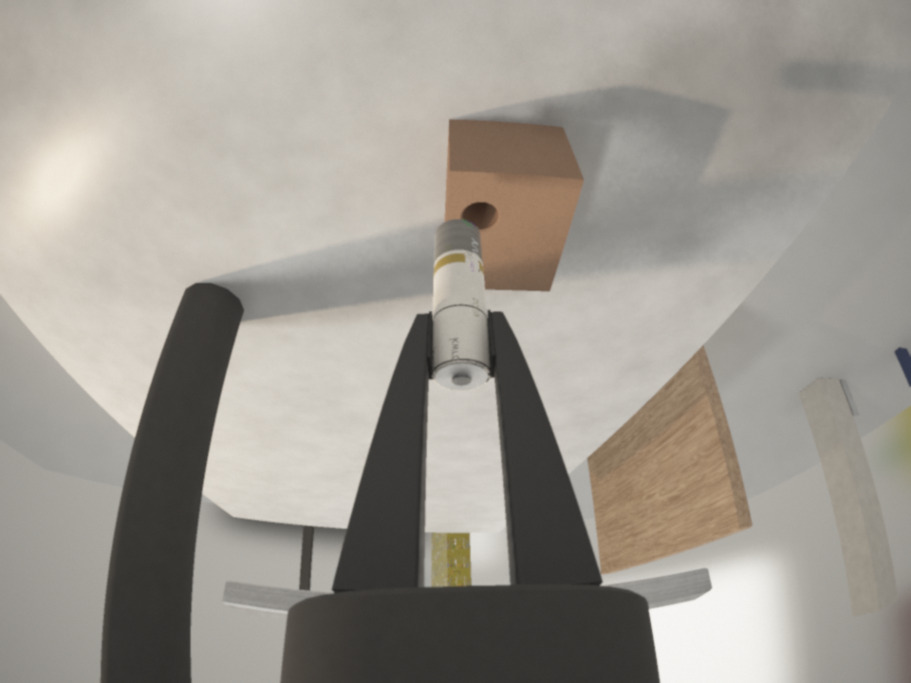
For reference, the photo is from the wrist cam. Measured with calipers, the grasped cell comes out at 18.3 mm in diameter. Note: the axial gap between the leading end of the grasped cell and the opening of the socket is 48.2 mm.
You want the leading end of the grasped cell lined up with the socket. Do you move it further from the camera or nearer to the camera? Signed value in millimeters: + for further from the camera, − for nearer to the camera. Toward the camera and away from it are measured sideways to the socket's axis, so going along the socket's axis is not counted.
31

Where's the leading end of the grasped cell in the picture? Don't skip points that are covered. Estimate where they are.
(457, 235)

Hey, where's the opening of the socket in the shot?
(480, 217)

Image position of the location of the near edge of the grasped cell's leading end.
(456, 218)

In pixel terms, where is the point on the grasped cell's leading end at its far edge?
(459, 251)

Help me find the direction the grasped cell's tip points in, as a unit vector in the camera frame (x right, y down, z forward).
[-0.02, -0.84, 0.55]

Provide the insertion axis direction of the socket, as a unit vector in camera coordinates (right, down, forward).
[-0.02, -0.84, 0.55]

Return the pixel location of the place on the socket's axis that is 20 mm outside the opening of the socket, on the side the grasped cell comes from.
(482, 243)

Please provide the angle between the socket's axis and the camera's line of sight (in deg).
40 degrees

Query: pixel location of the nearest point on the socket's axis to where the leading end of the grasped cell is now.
(486, 285)

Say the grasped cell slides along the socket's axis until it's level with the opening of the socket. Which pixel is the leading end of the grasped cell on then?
(455, 169)
